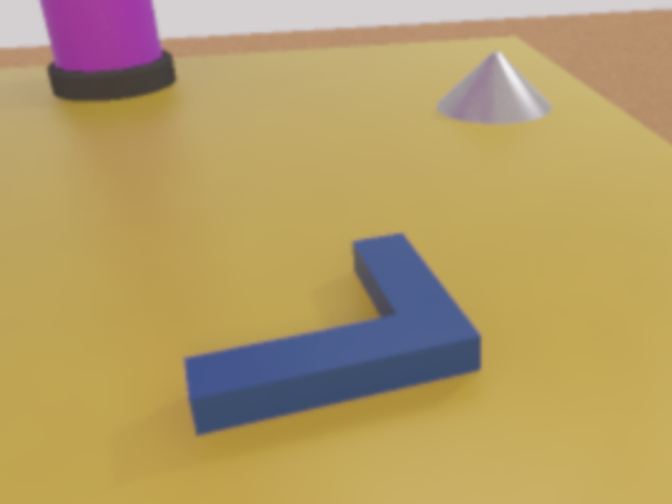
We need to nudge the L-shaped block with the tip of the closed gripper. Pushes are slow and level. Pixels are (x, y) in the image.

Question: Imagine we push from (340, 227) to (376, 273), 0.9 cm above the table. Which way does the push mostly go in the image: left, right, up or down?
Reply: down

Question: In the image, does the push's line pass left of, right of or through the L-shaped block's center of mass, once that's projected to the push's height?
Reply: Right of it

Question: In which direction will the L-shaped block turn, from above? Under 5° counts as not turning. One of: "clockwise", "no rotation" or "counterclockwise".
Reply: clockwise
